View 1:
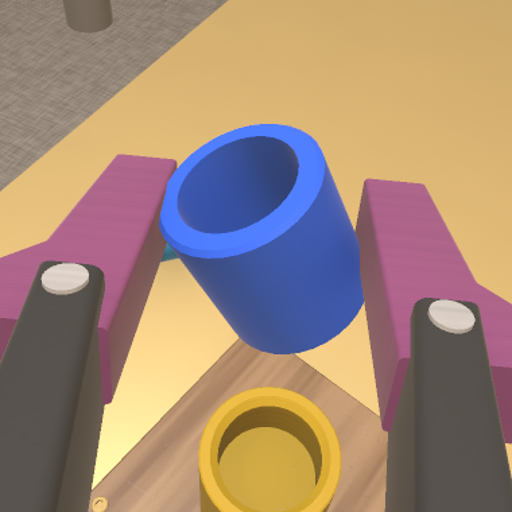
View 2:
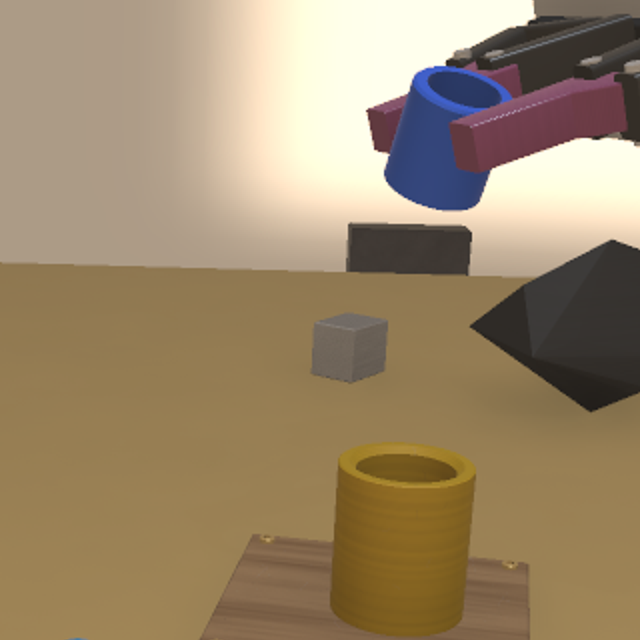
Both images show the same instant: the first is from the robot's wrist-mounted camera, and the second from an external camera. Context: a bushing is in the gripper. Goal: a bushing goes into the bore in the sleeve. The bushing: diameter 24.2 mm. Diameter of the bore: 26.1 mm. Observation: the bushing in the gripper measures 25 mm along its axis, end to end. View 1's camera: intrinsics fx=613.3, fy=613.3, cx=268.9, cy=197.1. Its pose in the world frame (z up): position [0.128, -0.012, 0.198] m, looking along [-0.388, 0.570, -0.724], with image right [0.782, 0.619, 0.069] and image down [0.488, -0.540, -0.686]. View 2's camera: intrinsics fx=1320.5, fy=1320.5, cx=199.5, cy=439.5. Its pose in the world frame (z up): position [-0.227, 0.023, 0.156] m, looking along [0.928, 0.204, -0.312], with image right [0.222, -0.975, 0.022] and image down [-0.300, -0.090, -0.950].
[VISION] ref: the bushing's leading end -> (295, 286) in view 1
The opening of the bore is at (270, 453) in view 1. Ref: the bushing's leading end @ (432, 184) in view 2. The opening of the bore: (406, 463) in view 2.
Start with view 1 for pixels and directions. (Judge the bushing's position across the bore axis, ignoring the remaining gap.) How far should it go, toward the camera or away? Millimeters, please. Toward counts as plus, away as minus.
-0.8 mm
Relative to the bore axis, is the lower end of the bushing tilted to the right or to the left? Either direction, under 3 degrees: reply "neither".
Right
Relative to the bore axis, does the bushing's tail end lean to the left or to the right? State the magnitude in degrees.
24 degrees left
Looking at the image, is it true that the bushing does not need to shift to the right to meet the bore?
No
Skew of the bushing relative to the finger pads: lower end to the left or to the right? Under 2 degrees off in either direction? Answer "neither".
Right
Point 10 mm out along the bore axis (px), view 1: (273, 436)
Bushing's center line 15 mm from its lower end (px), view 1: (262, 228)
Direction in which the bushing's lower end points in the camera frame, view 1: [0.35, 0.66, 0.67]
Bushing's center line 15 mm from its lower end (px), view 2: (451, 128)
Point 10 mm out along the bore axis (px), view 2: (409, 426)
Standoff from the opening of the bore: 71.7 mm
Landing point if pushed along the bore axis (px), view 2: (411, 464)
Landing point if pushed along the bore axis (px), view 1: (266, 455)
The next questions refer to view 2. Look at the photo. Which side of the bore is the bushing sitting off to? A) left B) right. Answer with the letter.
B
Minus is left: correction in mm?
-1.1 mm
